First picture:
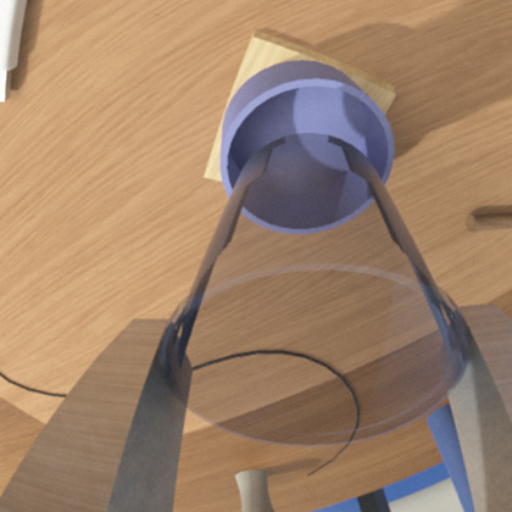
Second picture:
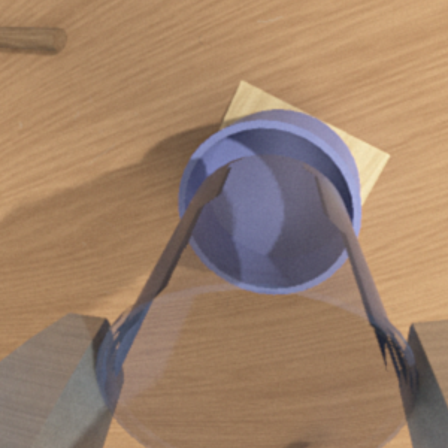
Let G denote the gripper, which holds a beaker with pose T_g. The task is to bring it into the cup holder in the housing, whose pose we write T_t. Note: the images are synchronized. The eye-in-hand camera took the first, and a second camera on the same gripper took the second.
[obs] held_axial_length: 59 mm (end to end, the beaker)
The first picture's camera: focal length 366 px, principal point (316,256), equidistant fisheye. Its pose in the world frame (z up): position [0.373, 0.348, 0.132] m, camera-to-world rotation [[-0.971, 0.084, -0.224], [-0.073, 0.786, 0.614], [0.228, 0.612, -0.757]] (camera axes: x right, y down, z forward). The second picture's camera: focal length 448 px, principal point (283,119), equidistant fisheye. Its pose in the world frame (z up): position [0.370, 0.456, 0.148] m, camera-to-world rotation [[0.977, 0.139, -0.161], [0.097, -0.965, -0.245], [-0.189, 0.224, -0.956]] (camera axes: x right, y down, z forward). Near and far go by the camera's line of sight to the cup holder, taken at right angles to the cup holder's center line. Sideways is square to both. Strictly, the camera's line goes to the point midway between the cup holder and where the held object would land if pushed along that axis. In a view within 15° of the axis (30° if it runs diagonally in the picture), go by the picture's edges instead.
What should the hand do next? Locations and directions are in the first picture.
Tilt the beaker's back end 7 degrees to the right and 8 degrees further from the camera, pivoting on its leading end. Shift the beaker 0.004 m to the right. Then slide it straight in.
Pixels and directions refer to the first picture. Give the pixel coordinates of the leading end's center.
(308,204)
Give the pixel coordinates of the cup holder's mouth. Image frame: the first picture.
(310,165)
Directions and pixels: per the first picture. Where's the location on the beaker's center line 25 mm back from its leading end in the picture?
(311,258)
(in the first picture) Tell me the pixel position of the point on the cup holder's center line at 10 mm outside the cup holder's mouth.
(316,181)
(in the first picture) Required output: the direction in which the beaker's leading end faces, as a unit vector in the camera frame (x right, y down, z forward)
[-0.04, -0.61, 0.80]
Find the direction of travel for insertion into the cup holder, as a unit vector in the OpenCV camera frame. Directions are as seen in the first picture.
[-0.19, -0.68, 0.71]
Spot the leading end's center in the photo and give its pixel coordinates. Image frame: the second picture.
(267,229)
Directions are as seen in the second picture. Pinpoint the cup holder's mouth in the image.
(266,213)
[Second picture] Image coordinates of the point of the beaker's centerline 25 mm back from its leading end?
(263,285)
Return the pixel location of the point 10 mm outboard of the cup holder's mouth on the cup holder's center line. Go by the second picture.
(259,225)
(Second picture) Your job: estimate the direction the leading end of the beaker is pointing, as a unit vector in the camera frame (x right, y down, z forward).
[0.00, -0.26, 0.97]
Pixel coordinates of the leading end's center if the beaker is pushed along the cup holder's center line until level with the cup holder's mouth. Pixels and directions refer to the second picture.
(278,206)
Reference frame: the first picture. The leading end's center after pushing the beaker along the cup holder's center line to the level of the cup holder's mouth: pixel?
(299,172)
